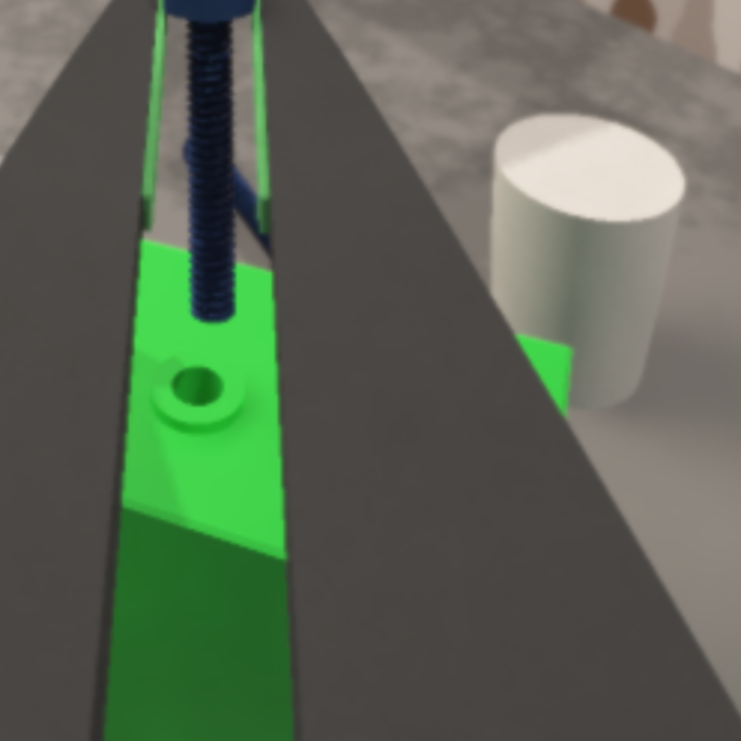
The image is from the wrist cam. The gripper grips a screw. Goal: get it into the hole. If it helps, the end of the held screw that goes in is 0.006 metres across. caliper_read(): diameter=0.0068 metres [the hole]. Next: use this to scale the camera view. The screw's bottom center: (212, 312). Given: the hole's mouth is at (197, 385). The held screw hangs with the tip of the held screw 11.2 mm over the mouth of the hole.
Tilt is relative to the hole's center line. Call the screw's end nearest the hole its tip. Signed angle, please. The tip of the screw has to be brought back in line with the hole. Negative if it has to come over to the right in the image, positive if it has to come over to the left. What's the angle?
2°
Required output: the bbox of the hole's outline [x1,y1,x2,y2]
[171, 366, 224, 406]
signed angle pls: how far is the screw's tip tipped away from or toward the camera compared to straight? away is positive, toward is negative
-11°
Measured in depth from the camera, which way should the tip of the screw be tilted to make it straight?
Away from the camera
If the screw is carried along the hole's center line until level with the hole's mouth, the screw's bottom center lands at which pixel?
(211, 386)
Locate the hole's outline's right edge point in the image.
(224, 386)
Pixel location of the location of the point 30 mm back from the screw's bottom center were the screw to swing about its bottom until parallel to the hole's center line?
(217, 99)
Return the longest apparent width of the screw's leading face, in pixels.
46 px
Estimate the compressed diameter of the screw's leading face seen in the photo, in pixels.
25 px
